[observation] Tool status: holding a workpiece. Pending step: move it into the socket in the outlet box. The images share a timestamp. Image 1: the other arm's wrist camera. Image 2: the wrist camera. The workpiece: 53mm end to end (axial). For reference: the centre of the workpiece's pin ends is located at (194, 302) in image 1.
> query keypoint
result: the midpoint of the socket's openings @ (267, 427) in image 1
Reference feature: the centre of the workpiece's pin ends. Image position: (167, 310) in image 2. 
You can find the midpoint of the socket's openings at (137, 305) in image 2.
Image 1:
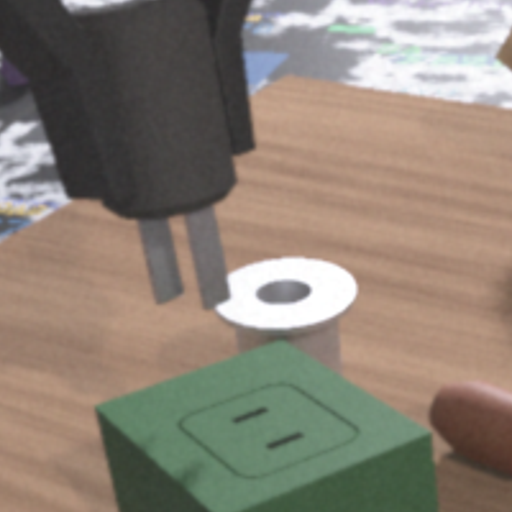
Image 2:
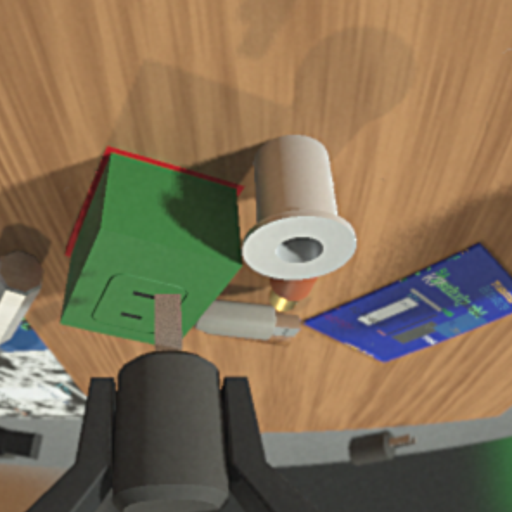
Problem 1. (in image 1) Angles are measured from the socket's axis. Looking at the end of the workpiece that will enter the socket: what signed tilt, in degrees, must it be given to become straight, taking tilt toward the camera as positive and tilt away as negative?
-6°
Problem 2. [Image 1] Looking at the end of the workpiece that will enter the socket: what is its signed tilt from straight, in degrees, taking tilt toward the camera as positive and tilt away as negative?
6°
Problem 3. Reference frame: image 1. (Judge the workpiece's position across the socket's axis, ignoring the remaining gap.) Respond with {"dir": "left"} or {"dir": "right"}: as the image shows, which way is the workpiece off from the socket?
{"dir": "left"}
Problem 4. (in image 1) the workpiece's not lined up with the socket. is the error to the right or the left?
to the left
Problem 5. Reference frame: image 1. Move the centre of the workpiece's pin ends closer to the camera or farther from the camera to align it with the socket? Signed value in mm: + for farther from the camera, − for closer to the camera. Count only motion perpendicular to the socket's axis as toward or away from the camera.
-23
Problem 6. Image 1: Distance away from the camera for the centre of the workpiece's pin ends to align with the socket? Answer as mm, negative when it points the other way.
-23
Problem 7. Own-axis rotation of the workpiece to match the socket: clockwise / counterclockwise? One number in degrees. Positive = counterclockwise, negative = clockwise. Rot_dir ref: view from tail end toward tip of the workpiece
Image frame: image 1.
-20
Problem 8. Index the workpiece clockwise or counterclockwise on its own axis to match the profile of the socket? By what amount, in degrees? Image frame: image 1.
20° clockwise
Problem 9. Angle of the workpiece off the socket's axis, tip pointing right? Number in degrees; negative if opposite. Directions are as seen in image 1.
2
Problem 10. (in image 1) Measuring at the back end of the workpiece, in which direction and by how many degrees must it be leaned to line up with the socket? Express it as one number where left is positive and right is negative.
-2°
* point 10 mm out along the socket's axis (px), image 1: (258, 376)
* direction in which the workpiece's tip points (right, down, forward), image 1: [0.15, 0.91, 0.39]
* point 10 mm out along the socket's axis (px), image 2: (135, 334)
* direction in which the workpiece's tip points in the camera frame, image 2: [0.00, -0.67, 0.75]
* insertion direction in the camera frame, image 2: [0.04, -0.73, 0.68]
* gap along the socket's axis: 16 mm
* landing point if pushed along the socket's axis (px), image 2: (168, 261)
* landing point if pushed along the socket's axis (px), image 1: (208, 380)
